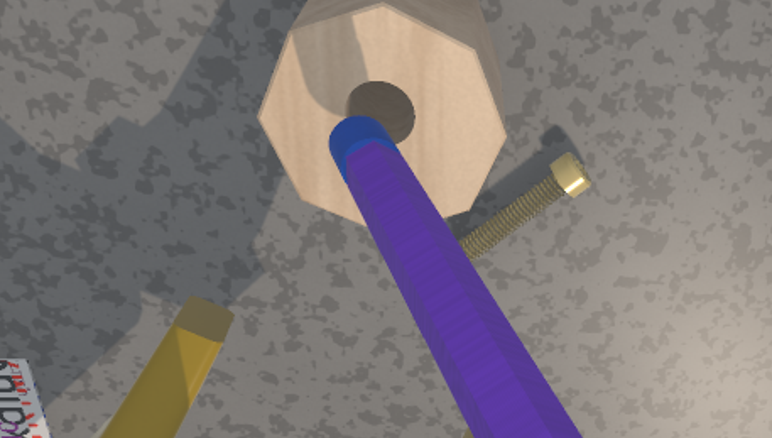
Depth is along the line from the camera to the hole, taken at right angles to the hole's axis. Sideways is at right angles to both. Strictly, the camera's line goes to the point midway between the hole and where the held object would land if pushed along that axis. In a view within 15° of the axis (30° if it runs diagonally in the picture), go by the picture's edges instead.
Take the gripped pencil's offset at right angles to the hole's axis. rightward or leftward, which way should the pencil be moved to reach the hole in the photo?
rightward
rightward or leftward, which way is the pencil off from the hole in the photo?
leftward
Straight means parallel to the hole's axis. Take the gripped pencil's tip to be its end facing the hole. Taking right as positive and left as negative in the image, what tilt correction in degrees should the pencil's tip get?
18°
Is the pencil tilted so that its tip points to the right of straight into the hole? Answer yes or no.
no
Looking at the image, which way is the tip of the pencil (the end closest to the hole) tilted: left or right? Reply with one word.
left
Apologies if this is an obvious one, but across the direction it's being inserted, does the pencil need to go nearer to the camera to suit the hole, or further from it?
nearer
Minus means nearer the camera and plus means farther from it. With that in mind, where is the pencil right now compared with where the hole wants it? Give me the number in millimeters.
+3 mm
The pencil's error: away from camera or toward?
Away from the camera.
